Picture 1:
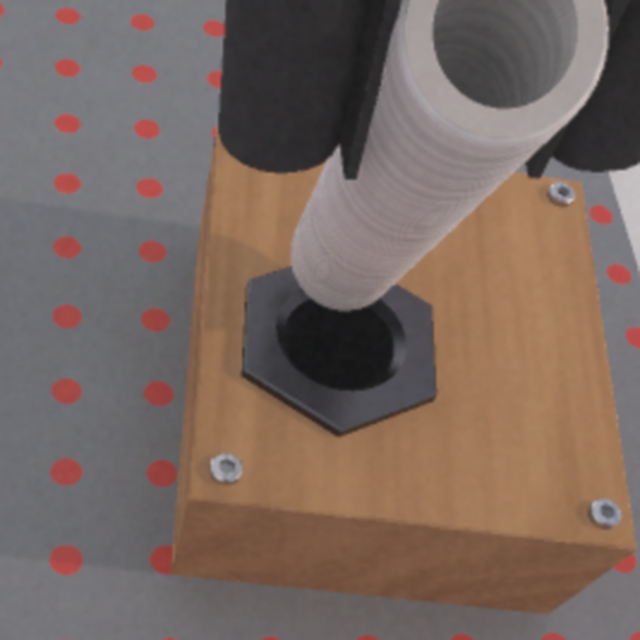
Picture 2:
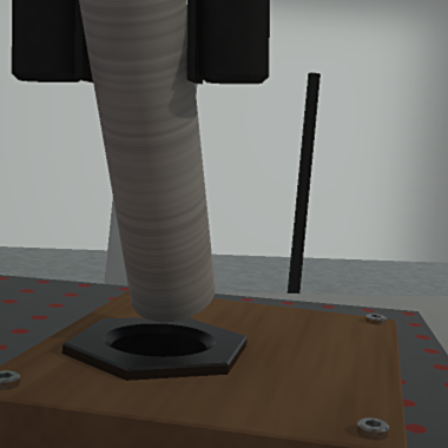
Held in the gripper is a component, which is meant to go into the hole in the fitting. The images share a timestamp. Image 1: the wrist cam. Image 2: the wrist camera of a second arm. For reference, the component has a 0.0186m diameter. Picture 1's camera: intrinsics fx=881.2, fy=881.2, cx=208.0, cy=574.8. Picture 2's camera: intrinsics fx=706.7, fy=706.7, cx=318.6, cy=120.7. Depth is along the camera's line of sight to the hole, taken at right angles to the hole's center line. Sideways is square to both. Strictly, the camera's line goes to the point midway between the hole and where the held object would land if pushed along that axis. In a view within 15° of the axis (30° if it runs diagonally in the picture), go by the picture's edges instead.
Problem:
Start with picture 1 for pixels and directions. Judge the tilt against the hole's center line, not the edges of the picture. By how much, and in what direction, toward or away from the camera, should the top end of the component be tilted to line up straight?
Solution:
29° away from the camera

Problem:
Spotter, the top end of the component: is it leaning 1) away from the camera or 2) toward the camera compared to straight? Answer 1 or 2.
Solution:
2

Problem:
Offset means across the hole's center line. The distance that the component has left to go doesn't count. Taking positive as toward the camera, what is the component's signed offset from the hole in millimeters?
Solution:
-10.3 mm

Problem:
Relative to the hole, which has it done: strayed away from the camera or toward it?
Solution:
away
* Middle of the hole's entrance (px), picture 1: (341, 335)
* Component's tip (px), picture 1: (345, 253)
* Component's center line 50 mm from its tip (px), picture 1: (431, 134)
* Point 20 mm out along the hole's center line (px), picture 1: (377, 249)
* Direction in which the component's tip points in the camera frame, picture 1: [-0.04, -0.10, 0.99]
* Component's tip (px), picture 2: (173, 292)
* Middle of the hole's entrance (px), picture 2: (160, 338)
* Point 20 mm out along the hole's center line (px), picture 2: (169, 242)
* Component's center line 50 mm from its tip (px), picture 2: (145, 88)
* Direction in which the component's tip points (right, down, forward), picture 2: [0.01, 0.89, 0.46]
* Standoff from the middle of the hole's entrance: 7.0 mm
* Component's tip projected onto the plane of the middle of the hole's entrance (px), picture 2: (170, 324)
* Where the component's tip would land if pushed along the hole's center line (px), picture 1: (334, 282)
